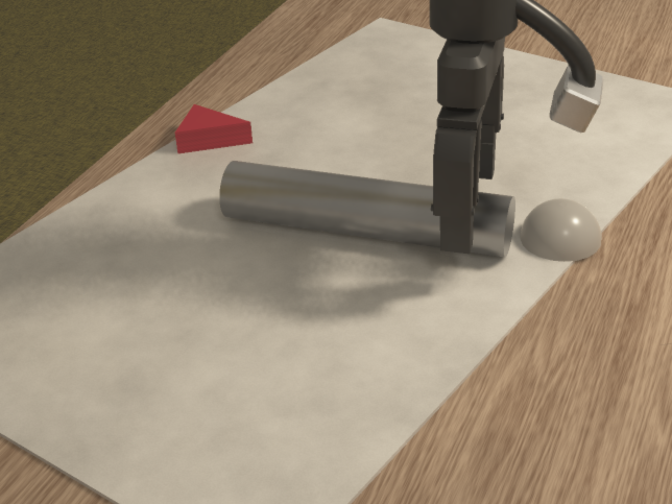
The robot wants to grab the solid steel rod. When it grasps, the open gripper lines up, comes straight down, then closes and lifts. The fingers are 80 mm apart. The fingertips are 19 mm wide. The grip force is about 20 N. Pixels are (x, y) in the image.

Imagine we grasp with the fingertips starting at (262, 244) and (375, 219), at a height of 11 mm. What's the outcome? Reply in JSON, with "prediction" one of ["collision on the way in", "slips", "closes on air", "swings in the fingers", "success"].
{"prediction": "collision on the way in"}
